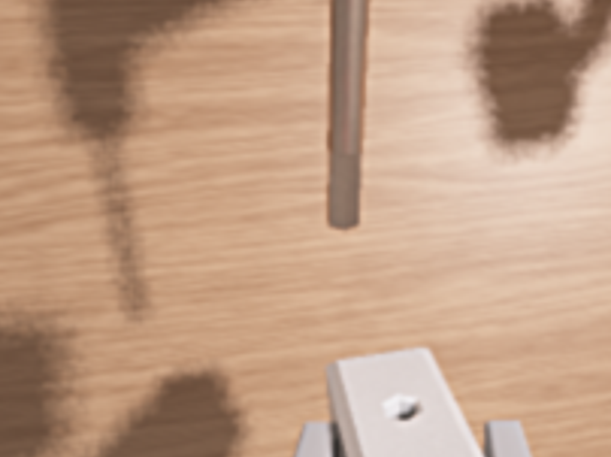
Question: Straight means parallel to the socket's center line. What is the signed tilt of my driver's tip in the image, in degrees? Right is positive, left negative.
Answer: -5°
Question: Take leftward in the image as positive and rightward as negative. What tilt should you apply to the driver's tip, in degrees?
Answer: -5°
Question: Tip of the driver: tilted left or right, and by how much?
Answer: Left by 5°
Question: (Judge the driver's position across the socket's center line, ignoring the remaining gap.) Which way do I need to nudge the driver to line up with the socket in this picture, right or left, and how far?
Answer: Right, 6.7 mm
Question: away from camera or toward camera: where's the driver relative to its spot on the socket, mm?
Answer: away from camera, 3.2 mm
